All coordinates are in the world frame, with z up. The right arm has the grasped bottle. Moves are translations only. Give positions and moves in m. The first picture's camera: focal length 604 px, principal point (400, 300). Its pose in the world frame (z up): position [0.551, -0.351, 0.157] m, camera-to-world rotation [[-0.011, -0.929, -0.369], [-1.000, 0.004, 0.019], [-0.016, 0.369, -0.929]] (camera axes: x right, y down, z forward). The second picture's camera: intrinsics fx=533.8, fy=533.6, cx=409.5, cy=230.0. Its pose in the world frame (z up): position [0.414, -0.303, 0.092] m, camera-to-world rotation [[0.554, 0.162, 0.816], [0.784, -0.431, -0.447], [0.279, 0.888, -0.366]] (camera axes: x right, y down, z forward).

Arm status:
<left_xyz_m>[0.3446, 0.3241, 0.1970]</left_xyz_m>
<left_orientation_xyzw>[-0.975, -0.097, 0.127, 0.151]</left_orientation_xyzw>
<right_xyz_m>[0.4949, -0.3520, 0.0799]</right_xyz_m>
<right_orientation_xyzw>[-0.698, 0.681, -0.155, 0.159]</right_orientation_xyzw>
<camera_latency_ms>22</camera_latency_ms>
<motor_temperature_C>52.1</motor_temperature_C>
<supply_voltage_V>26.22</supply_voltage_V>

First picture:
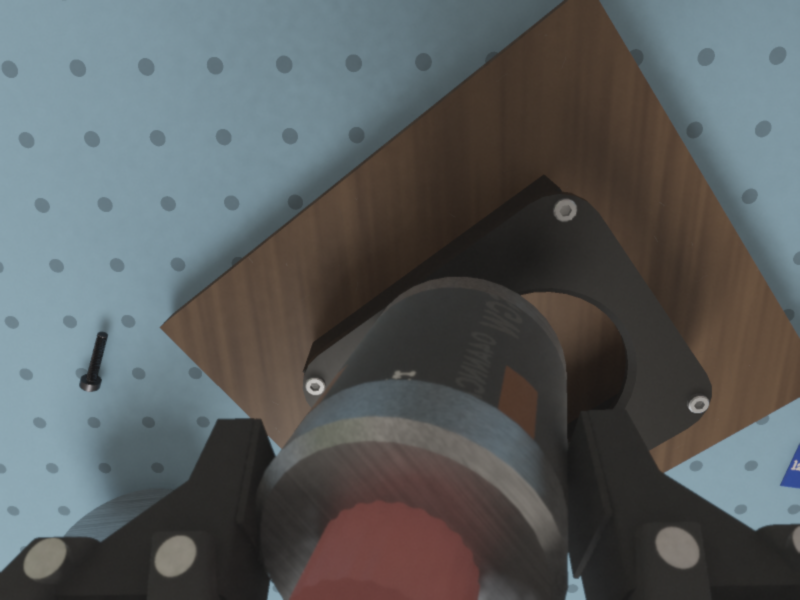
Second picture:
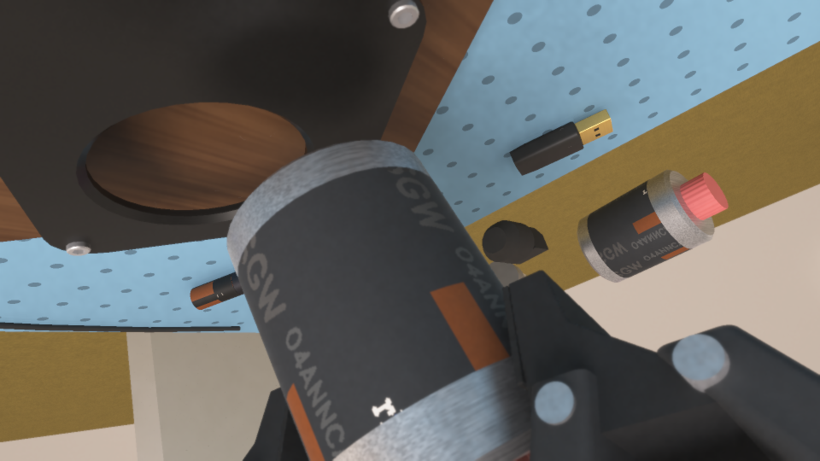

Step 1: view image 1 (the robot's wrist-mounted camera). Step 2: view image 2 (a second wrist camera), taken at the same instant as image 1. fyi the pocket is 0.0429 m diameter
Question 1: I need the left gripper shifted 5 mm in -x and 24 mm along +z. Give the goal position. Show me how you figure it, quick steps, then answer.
Now at [0.3446, 0.3241, 0.1970]
Move by [-0.0050, 0.0000, 0.0240]
x: 0.3446 - 0.0050 = 0.3396
y: 0.3241 + 0.0000 = 0.3241
z: 0.1970 + 0.0240 = 0.2210
=> [0.3396, 0.3241, 0.2210]

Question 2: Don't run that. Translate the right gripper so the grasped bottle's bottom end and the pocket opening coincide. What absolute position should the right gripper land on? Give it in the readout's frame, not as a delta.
[0.4834, -0.3716, 0.0638]
